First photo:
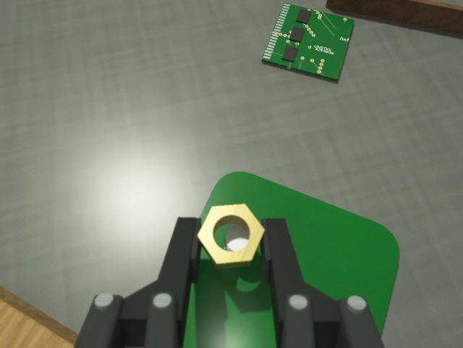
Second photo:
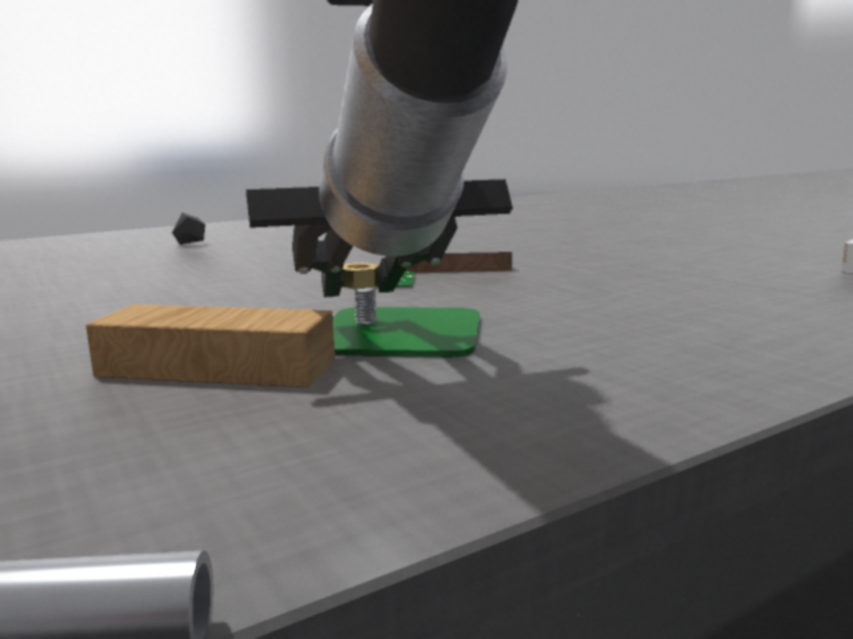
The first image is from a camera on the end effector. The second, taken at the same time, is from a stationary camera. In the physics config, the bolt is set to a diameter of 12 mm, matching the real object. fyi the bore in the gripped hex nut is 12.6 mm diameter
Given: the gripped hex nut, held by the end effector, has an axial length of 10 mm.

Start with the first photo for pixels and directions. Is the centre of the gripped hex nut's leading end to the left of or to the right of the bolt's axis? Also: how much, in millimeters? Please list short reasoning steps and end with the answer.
Lower end at [231, 240], bolt at [240, 237]
Gap along the axis ≈ 2.3 mm
Pushed straight on, it lands at [230, 242]
Its miss has a component of 9.4 px to the left
Scale that way ≈ 2.76 px/mm
Offset = 9.4 / 2.76 = 3.4 mm
Final answer: 3.4 mm left
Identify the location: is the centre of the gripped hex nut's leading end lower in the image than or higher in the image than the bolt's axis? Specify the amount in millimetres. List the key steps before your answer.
Lower end at [231, 240], bolt at [240, 237]
Gap along the axis ≈ 2.3 mm
Pushed straight on, it lands at [230, 242]
Its miss has a component of 4.4 px toward the bottom of the picture
Scale that way ≈ 2.71 px/mm
Offset = 4.4 / 2.71 = 1.6 mm
Final answer: 1.6 mm lower
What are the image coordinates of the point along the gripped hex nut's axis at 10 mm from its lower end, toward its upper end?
[231, 232]
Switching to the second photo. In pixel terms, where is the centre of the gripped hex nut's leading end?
[359, 285]
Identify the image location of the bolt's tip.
[364, 288]
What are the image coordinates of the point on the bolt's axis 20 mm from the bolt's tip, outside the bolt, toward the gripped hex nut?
[363, 251]
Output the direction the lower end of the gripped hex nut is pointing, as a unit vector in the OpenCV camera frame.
[0.01, 0.96, 0.26]
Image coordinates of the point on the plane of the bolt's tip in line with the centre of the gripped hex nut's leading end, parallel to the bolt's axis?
[359, 289]
